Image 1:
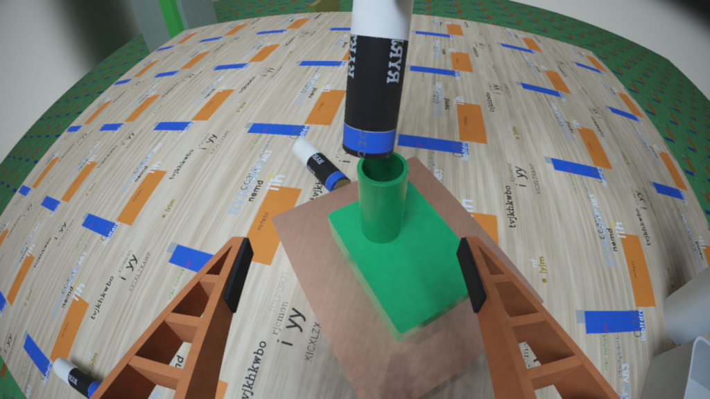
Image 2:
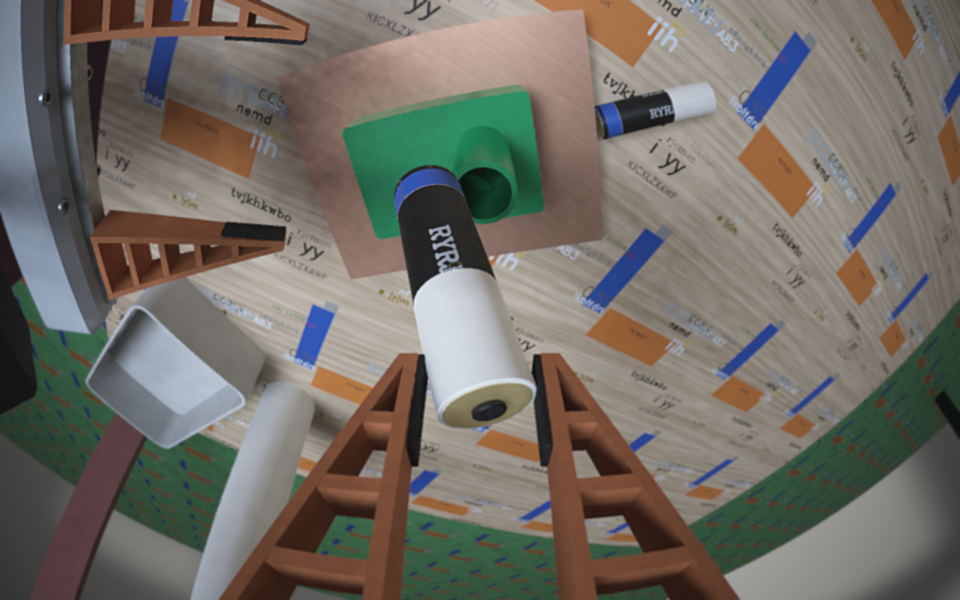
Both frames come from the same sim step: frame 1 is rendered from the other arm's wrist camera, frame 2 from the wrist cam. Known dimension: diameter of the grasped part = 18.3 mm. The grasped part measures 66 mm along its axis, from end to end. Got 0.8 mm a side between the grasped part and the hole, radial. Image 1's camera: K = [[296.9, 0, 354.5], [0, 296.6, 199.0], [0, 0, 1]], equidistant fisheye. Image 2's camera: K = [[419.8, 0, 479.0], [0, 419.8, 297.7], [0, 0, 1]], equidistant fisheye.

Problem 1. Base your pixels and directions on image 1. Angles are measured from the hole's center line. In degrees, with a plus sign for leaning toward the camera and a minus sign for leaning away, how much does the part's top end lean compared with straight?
-17.9°

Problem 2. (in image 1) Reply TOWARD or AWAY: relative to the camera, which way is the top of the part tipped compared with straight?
AWAY

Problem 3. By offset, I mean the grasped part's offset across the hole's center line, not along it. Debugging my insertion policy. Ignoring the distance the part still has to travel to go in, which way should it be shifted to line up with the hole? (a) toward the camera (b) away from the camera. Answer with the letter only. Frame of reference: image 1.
b

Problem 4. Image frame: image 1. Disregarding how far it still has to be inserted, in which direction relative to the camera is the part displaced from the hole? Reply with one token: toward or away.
toward

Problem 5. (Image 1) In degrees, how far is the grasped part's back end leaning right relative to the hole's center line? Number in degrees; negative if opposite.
6.7

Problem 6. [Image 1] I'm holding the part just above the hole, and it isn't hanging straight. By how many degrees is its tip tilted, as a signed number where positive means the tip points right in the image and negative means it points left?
-6.7°
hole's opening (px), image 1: (382, 166)
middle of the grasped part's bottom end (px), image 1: (367, 148)
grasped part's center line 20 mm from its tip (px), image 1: (373, 94)
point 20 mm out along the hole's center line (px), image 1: (383, 132)
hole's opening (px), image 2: (483, 193)
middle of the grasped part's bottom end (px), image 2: (427, 192)
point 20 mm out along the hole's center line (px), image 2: (483, 219)
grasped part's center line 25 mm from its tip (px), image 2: (443, 252)
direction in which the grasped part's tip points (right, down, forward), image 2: [-0.25, -0.74, 0.62]
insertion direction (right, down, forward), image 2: [0.00, -0.60, 0.80]
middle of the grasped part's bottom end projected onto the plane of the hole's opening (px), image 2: (436, 161)
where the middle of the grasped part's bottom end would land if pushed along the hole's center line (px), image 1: (369, 197)

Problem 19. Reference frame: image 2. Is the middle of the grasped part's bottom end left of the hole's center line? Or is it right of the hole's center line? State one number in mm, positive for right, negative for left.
-17.2
